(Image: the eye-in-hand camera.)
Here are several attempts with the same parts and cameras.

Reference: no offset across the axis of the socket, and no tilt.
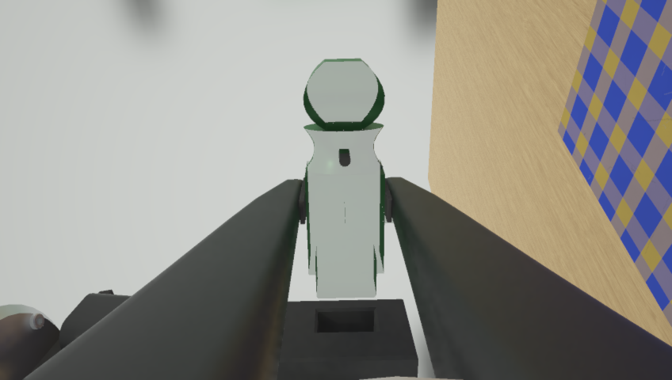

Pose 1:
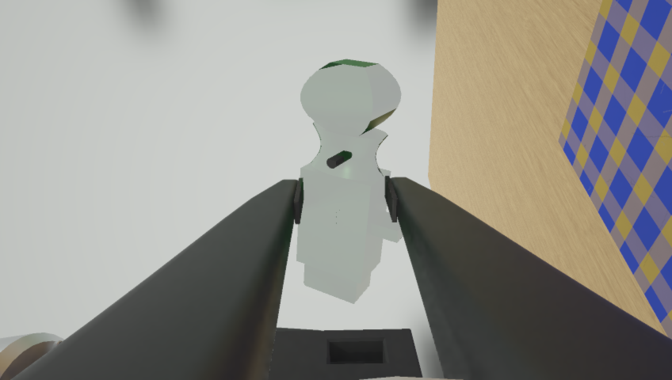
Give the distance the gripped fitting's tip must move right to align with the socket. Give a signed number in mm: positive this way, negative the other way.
5.6
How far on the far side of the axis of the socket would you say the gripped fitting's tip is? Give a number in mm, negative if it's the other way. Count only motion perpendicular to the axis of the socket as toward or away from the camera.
-0.4
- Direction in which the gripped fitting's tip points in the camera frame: [-0.07, 0.91, 0.40]

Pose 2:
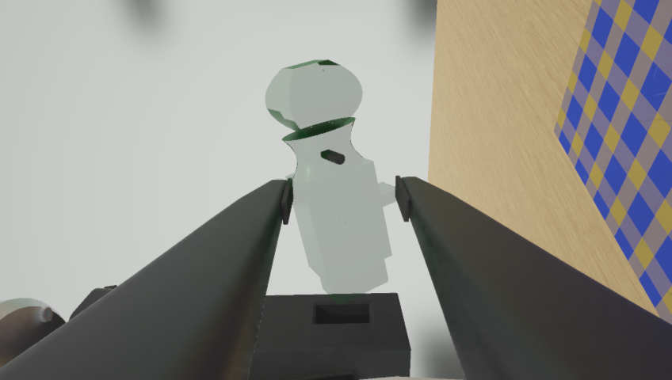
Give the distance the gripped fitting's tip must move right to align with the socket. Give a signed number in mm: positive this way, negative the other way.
-3.8
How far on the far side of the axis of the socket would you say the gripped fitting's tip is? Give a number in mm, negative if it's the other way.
-5.3
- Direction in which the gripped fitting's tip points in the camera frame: [0.21, 0.91, 0.35]

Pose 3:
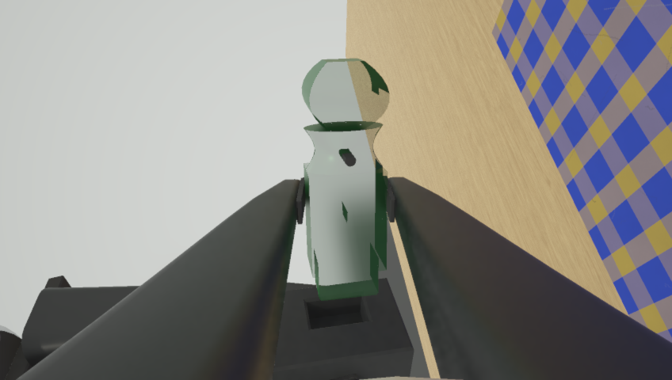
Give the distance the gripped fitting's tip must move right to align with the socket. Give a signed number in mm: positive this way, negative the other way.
-2.3
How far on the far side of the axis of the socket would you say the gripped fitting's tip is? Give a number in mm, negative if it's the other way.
0.4
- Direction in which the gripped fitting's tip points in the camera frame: [0.02, 0.94, 0.35]

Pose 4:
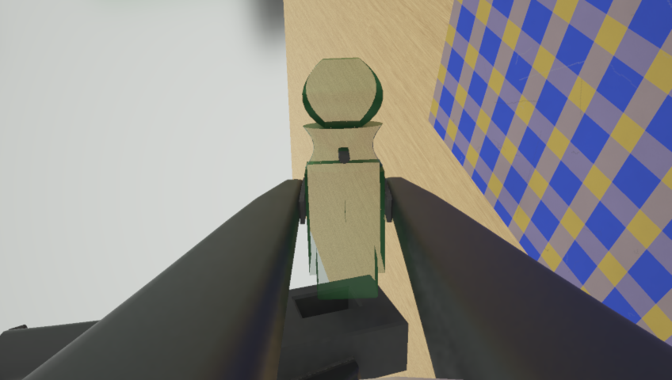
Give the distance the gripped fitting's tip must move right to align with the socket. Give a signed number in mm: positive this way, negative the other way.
-5.8
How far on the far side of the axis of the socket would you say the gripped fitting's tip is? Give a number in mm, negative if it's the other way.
-3.3
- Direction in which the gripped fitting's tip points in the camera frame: [0.03, 0.95, 0.31]

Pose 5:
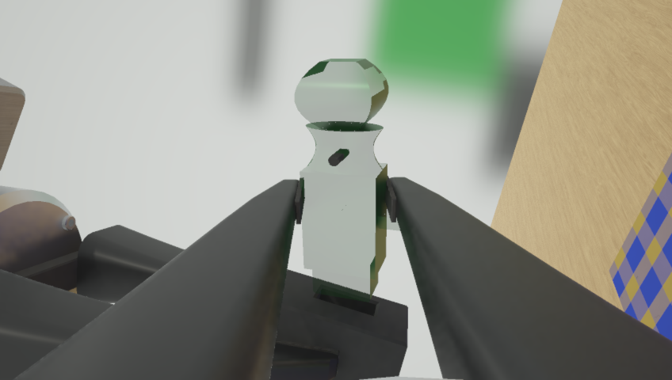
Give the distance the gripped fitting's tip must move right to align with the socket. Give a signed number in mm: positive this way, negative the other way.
1.1
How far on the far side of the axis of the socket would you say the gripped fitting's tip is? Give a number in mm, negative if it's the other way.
-1.6
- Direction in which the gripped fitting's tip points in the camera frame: [0.02, 0.94, 0.35]

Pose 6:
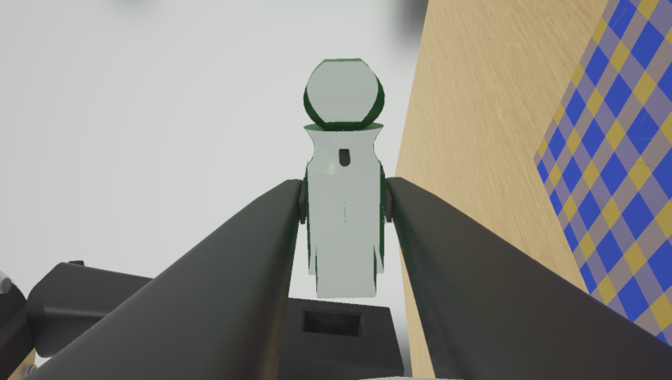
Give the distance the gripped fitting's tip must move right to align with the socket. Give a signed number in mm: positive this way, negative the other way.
-1.9
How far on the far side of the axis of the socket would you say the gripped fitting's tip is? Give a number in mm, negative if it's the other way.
1.5
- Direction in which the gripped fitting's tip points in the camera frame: [0.02, 0.94, 0.35]

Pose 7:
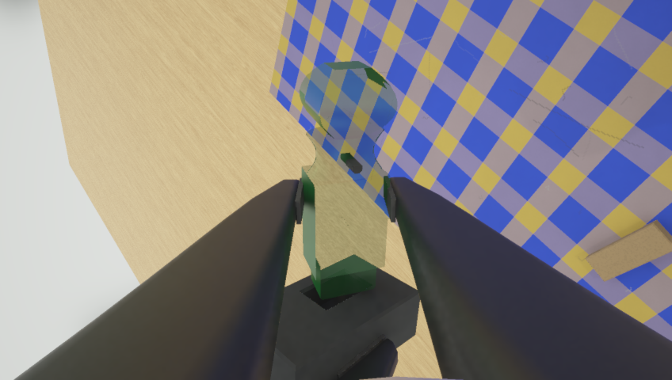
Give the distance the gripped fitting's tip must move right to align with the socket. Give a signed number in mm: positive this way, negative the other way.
-1.7
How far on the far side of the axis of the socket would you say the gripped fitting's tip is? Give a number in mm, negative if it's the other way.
0.4
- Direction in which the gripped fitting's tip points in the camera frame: [-0.01, 0.89, 0.45]
